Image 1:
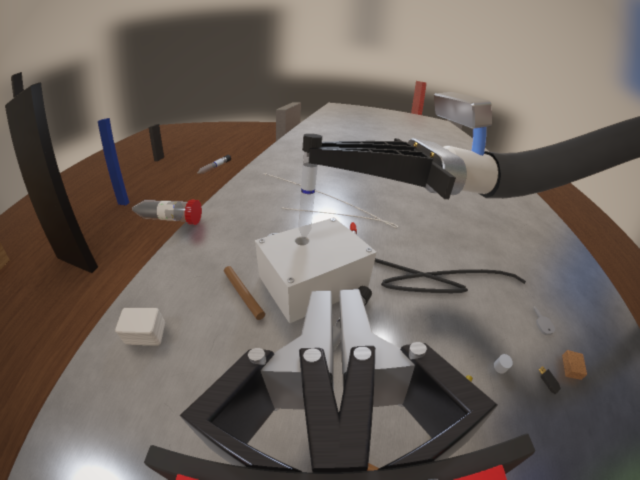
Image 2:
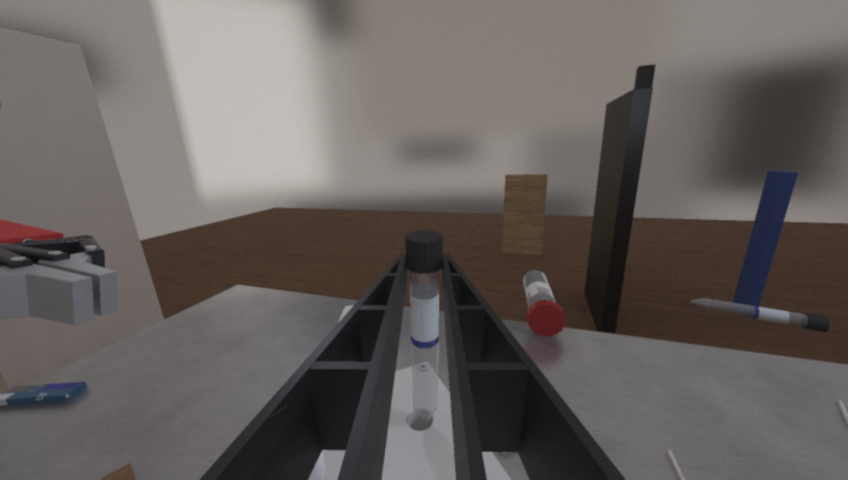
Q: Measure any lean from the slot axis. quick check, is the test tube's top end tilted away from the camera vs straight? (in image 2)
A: no
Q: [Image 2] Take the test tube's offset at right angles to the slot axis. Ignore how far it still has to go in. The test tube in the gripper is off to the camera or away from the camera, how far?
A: To the camera, 2.4 mm.
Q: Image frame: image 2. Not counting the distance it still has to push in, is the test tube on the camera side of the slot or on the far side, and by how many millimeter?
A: On the camera side, 2.4 mm.
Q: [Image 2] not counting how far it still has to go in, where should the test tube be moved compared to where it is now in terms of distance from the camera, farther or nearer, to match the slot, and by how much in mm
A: farther, 2.4 mm
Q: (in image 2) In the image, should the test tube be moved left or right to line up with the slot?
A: Left
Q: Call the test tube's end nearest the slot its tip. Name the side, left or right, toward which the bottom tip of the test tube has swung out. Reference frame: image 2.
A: left
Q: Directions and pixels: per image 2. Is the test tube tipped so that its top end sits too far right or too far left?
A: right
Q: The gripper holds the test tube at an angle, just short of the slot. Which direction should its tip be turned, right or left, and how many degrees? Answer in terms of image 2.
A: Right, 1.6 degrees
